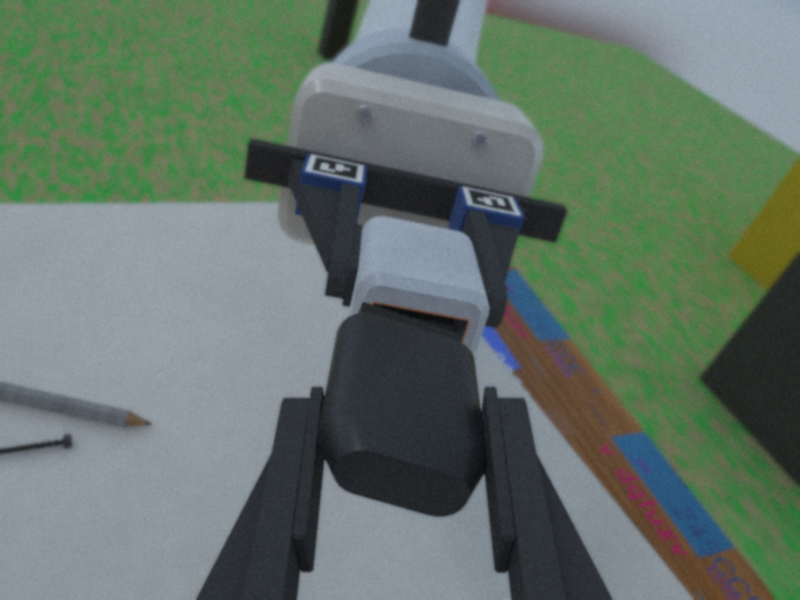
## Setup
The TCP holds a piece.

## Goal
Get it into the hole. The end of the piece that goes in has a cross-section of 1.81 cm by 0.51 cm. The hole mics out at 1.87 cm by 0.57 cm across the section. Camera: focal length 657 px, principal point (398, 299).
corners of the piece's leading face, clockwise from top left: (362, 300), (458, 332), (447, 354), (353, 323)
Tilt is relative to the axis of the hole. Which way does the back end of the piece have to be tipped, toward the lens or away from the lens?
Toward the lens
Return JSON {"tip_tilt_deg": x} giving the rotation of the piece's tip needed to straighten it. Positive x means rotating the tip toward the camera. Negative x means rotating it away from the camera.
{"tip_tilt_deg": -2}
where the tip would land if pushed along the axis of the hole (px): (405, 304)
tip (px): (406, 328)
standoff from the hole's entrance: 0.89 cm
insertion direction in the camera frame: [-0.01, -0.48, 0.88]
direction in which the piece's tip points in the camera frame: [0.02, -0.51, 0.86]
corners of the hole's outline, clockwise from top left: (373, 302), (468, 320), (460, 345), (367, 328)
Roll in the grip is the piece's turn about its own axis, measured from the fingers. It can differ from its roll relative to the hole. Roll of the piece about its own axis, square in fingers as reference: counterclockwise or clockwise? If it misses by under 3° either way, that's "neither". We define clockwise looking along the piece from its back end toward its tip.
clockwise
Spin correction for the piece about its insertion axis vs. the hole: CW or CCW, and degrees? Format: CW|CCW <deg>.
CCW 8
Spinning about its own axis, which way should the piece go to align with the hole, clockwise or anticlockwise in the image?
It should go anticlockwise.
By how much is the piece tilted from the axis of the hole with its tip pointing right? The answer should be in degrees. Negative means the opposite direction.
2
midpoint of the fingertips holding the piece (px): (403, 405)
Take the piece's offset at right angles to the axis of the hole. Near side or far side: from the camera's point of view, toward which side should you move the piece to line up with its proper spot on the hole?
Far side
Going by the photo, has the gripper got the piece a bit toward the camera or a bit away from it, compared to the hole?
A bit toward the camera, 4.6 mm.
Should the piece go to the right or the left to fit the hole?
It should go to the right.
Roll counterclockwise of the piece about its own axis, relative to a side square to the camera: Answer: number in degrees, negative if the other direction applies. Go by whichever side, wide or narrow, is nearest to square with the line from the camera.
-20
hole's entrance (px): (417, 324)
